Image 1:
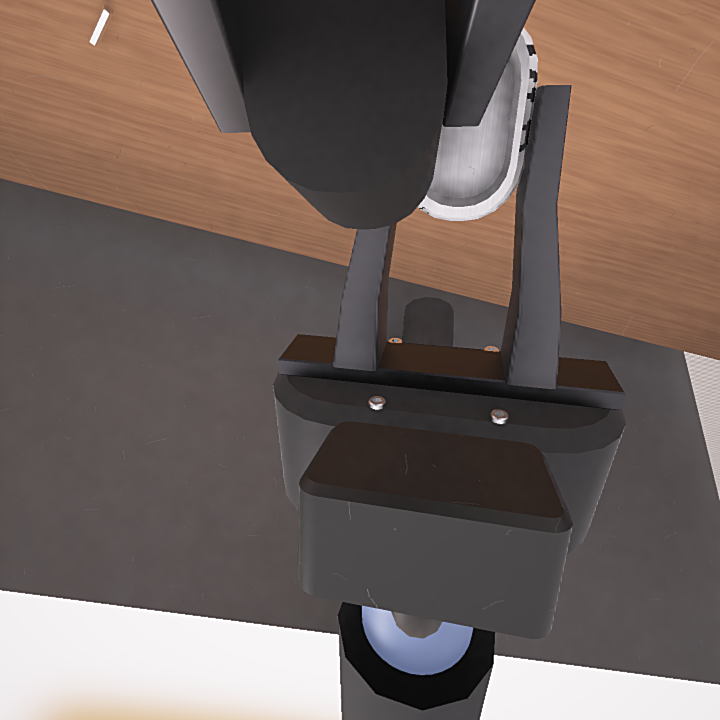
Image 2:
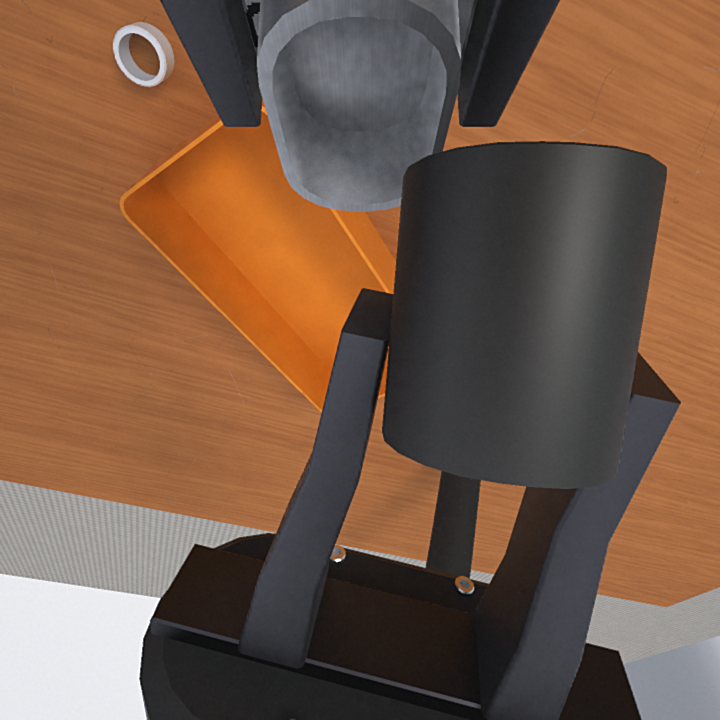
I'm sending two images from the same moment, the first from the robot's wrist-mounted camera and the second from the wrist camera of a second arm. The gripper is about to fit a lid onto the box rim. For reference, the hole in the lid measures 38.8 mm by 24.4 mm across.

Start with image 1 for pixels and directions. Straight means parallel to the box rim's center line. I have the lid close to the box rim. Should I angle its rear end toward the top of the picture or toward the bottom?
Bottom
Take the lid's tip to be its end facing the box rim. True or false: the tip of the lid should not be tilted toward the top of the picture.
False
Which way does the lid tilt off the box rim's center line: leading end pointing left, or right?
left
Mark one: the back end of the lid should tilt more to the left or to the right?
left
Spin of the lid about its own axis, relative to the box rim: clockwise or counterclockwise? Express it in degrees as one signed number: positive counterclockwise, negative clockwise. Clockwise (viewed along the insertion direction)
6
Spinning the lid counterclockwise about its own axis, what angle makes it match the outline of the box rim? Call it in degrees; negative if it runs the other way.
-6
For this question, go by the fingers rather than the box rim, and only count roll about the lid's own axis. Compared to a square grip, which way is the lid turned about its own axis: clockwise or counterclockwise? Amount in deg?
1° counterclockwise
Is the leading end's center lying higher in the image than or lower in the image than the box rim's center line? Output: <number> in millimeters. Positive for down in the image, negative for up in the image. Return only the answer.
-0.3
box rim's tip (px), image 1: [464, 124]
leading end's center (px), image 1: [364, 122]
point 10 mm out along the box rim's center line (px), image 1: [464, 124]
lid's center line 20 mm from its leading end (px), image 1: [351, 71]
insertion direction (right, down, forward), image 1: [0.20, -0.46, 0.87]
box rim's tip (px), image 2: [360, 136]
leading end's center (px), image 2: [509, 196]
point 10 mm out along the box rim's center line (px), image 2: [360, 202]
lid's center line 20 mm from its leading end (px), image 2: [491, 346]
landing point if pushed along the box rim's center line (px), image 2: [504, 137]
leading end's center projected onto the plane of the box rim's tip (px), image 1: [372, 123]
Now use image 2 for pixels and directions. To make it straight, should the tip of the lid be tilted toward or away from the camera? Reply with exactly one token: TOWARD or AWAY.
AWAY
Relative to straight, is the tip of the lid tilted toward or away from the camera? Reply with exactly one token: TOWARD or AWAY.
TOWARD
